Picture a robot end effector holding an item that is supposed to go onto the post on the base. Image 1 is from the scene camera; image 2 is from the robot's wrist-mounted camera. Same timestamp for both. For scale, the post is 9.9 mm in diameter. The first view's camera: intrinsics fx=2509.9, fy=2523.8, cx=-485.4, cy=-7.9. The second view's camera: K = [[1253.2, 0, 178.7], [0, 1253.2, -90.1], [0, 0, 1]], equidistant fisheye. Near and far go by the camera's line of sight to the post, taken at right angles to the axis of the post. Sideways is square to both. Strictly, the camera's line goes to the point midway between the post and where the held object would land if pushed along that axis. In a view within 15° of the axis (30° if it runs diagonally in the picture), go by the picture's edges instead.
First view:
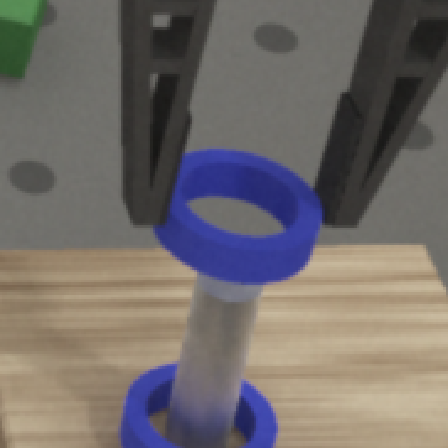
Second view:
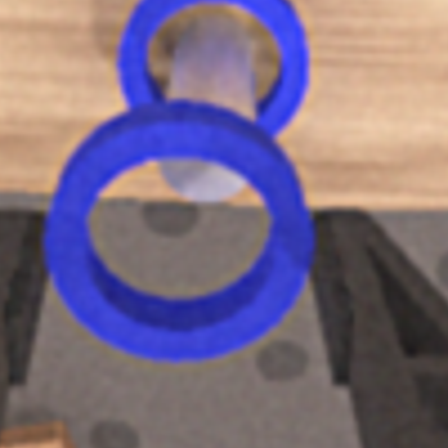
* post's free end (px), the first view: (230, 279)
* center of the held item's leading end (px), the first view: (230, 233)
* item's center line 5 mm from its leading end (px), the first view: (238, 206)
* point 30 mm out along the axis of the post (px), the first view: (264, 122)
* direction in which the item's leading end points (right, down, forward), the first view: [-0.05, 0.83, 0.56]
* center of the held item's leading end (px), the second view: (179, 217)
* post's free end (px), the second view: (206, 157)
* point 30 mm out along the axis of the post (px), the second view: (194, 302)
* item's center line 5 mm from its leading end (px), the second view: (179, 240)
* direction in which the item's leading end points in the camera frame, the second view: [0.00, -0.17, 0.99]
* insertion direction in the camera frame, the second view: [0.05, -0.19, 0.98]
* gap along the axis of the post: 10.7 mm
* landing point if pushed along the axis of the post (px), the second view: (184, 172)
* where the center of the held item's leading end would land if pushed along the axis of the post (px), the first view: (219, 287)

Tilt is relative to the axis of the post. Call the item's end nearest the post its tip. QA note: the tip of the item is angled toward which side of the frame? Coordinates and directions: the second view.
Left

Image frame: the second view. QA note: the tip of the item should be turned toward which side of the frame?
Right

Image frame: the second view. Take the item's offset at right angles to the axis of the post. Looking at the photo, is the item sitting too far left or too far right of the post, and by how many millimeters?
Too far left, 2.0 mm

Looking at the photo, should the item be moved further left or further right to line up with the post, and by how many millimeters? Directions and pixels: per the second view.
Further right, 2.0 mm

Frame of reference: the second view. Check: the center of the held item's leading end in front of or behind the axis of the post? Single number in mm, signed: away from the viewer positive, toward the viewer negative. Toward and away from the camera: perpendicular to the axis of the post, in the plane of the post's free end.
1.9

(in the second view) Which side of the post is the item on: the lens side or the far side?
the far side

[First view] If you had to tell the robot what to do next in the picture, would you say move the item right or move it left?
I'd say move it right.

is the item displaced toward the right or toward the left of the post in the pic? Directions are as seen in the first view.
toward the left
